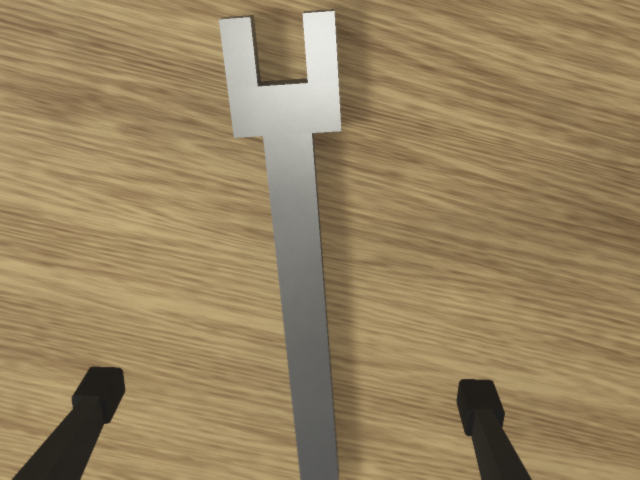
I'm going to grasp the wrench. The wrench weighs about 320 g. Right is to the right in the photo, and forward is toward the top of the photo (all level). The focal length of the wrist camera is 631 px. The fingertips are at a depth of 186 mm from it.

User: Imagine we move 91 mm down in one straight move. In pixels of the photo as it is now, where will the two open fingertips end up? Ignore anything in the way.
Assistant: (190, 251) and (420, 258)

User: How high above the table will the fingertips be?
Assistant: -17 mm

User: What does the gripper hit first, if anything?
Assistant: The table
